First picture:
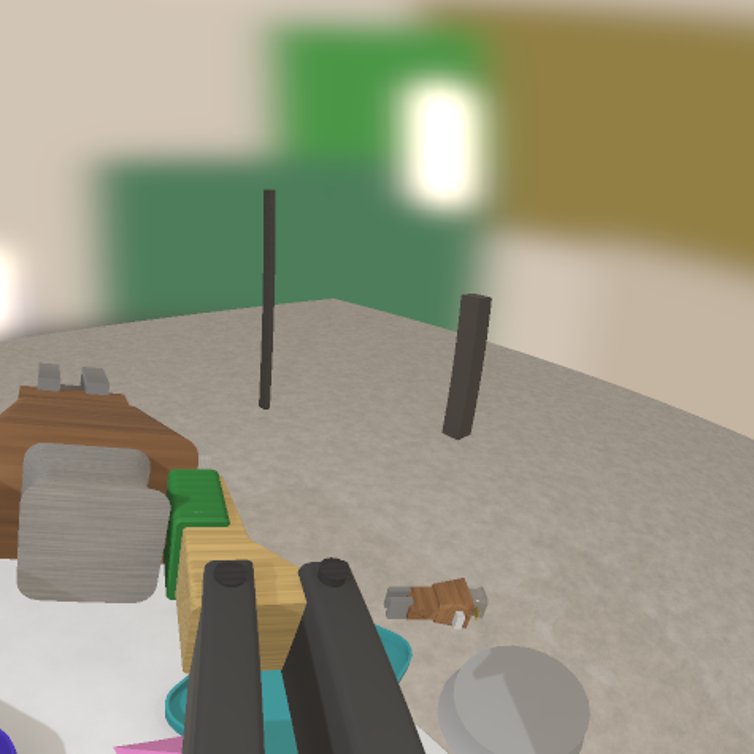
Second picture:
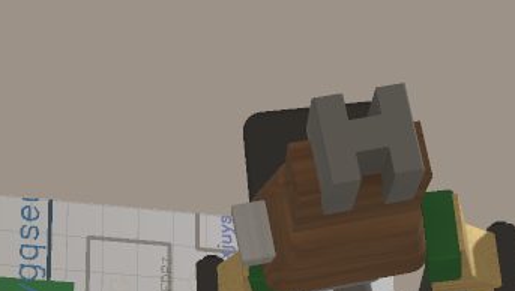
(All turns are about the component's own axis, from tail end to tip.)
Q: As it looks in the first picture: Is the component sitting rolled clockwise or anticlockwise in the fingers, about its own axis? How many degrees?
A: Clockwise, 6 degrees
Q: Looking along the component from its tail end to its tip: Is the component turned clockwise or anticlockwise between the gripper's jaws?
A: Clockwise
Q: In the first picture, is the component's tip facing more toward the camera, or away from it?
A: Away
